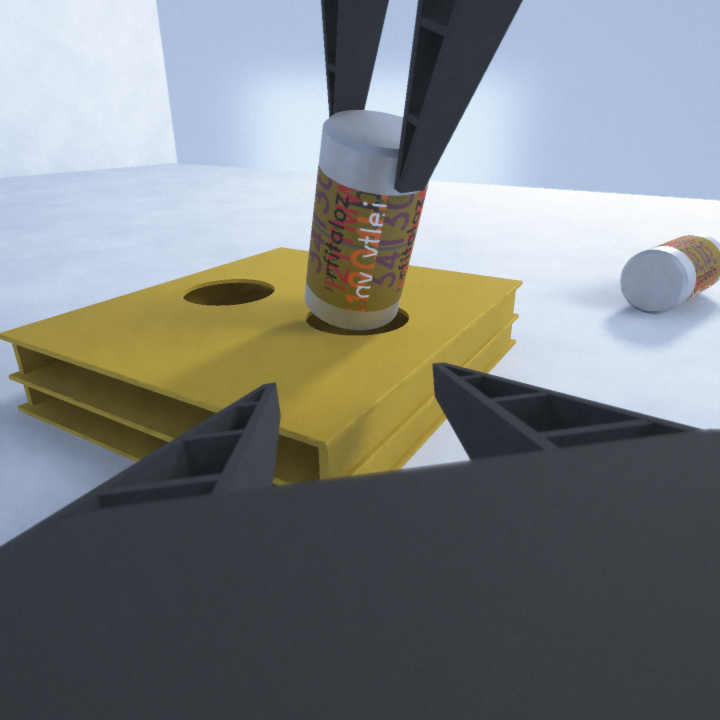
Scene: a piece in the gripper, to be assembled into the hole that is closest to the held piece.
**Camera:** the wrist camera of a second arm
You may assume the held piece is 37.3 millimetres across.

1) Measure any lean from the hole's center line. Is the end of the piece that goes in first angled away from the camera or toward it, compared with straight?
away

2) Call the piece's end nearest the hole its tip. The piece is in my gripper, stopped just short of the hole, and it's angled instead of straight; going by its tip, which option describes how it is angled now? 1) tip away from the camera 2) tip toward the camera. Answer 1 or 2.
1

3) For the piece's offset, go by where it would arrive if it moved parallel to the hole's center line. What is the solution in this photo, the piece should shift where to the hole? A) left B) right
B

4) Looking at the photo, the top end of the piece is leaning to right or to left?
right
